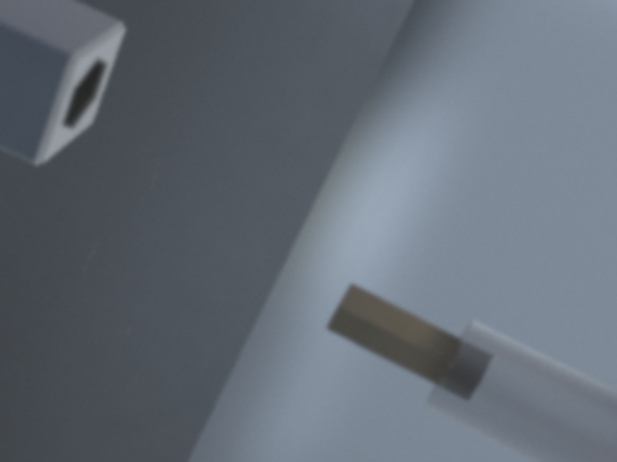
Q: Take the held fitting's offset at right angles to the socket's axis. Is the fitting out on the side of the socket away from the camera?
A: Yes
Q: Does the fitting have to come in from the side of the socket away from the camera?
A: Yes
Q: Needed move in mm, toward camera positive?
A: 9 mm
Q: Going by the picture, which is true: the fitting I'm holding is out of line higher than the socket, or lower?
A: lower
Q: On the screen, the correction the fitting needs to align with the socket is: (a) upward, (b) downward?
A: (a) upward
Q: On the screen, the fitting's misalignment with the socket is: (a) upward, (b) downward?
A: (b) downward
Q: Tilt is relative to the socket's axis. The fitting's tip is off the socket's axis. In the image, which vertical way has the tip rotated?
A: Up
